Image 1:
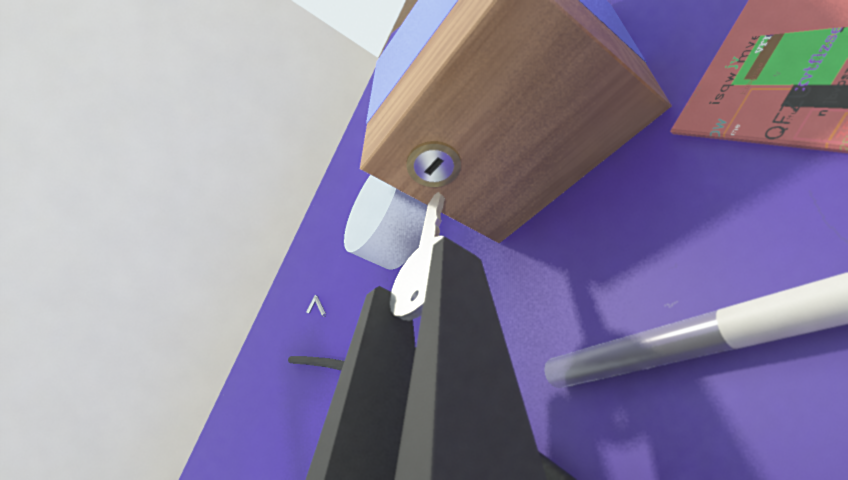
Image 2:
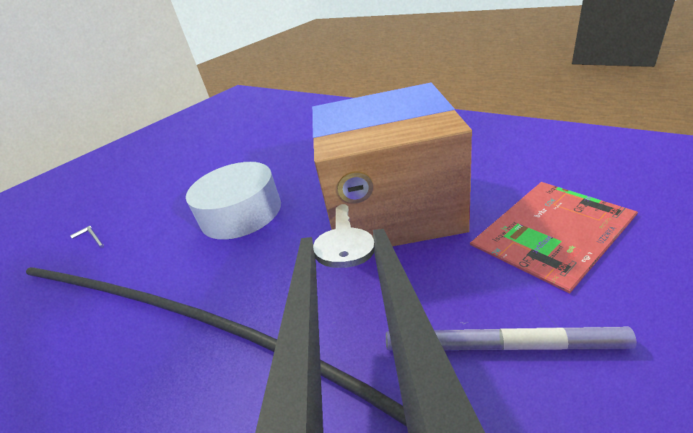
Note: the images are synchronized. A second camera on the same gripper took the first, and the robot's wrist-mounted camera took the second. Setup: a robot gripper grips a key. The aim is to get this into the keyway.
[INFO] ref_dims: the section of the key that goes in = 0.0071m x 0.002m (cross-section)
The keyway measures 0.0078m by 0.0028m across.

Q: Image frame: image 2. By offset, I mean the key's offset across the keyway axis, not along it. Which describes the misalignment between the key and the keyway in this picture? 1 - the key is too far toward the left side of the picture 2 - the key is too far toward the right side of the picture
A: 1
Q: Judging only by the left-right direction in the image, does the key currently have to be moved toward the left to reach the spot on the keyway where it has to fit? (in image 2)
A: No
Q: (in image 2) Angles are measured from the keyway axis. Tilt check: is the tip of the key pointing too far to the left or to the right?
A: right
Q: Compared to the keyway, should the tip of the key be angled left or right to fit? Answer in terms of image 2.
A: Left.
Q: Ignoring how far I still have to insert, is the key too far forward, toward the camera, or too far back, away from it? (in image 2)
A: It's too far back.
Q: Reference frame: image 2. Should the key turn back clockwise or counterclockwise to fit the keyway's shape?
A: counterclockwise
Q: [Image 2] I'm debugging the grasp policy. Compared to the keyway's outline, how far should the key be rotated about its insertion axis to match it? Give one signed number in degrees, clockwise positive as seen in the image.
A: -5°
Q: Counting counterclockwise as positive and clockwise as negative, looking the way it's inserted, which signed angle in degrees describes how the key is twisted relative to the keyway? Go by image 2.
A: -5°
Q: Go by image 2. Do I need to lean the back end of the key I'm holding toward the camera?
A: No.
